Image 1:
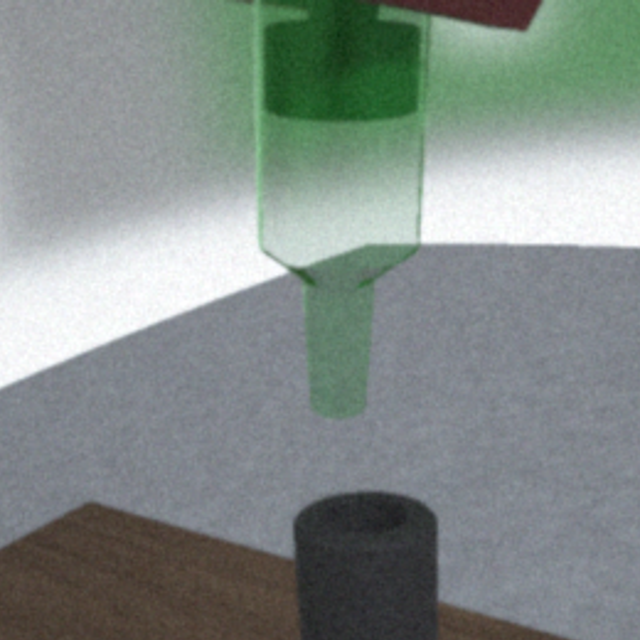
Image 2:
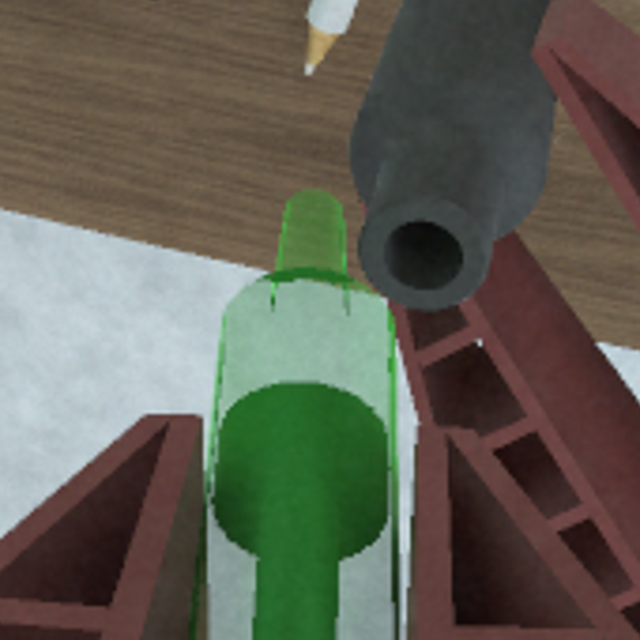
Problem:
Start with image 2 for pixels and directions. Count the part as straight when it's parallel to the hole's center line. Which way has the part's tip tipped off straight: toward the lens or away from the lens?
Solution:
Toward the lens, by 5°.
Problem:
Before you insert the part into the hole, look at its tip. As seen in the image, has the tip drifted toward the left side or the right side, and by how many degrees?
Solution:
The left side, 11 degrees
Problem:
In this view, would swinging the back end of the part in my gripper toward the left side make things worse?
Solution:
No
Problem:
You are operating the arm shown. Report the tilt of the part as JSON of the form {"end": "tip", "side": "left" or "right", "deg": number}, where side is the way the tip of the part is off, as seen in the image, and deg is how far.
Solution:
{"end": "tip", "side": "left", "deg": 11}
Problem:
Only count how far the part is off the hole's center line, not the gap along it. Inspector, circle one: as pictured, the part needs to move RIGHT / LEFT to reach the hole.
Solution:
Right
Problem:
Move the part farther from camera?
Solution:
Yes
